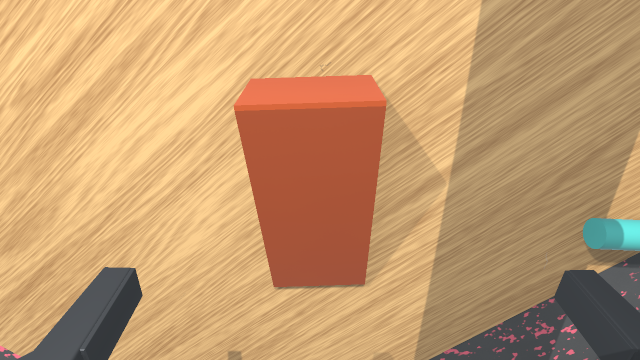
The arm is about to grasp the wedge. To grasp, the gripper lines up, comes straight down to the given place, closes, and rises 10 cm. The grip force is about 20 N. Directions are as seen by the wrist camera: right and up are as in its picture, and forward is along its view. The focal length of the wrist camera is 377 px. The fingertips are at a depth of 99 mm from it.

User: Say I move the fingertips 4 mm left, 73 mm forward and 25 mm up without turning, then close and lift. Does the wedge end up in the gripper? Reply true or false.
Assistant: true

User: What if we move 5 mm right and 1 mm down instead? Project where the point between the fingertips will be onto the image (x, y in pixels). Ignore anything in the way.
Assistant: (370, 288)

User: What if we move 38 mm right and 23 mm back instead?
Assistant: (550, 314)
